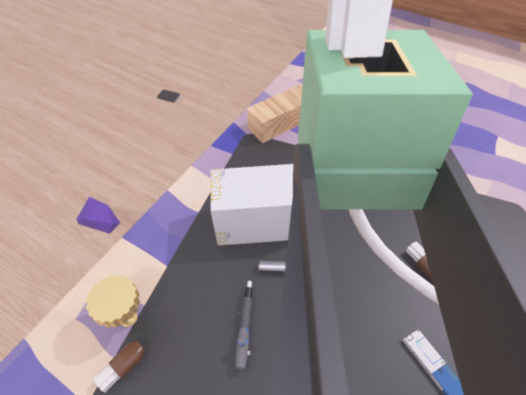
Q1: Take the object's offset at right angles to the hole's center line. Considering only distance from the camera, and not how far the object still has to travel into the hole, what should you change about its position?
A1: Move it closer to the camera
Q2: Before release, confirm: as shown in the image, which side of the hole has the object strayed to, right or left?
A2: Left
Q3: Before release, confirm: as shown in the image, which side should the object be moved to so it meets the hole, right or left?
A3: Right
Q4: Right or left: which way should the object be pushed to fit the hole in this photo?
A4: It should be pushed to the right.
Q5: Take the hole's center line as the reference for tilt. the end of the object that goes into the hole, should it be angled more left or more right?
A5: left
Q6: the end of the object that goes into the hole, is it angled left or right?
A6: right
